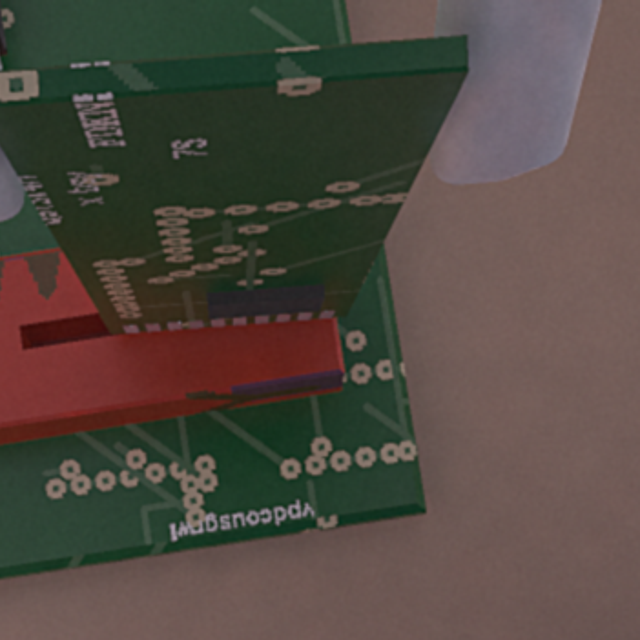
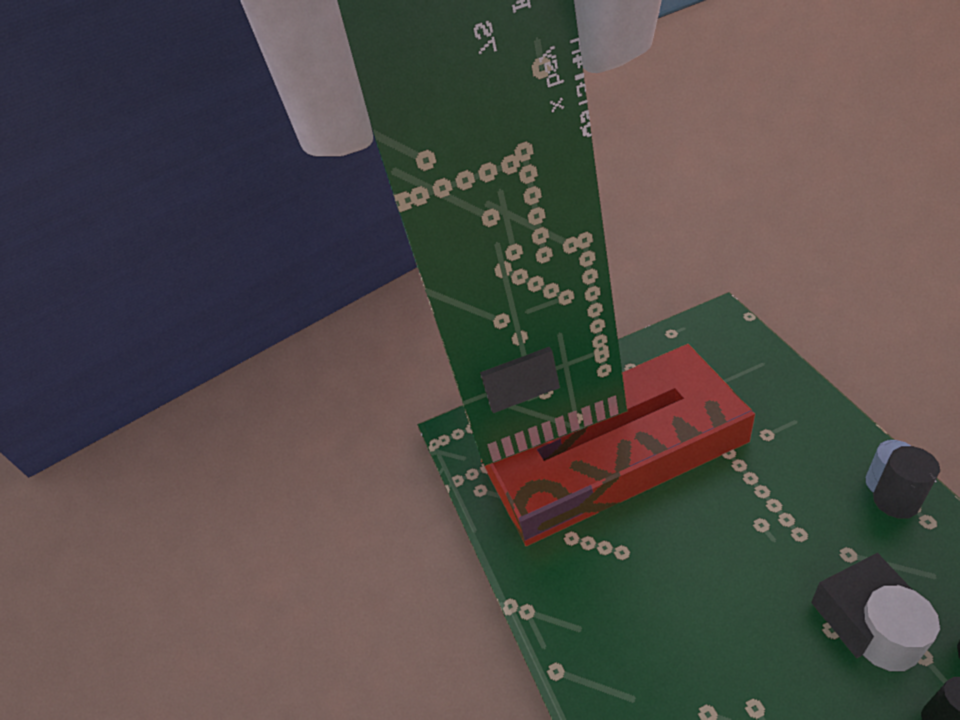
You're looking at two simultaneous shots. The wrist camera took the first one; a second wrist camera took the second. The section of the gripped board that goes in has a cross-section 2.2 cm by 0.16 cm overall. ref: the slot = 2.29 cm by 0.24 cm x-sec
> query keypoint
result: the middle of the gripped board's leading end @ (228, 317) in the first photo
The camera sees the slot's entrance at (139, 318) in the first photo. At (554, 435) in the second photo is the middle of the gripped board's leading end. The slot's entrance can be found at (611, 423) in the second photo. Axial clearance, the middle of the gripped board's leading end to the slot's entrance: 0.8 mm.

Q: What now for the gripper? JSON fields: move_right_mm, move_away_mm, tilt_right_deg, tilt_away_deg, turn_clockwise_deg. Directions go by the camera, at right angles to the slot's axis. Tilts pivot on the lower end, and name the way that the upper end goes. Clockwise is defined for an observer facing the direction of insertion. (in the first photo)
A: {"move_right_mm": -8.1, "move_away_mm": 2.2, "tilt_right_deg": 0, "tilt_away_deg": 8, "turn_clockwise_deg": -5}
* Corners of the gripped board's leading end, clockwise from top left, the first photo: (110, 317), (345, 299), (346, 317), (111, 334)
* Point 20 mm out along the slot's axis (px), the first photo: (111, 241)
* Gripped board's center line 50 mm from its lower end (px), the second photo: (475, 87)
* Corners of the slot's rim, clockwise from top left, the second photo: (536, 449), (675, 387), (684, 398), (543, 461)
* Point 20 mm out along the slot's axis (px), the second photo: (607, 323)
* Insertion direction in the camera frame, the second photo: [0.16, 0.68, 0.71]
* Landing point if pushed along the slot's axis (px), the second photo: (555, 439)
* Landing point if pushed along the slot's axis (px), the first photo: (228, 319)
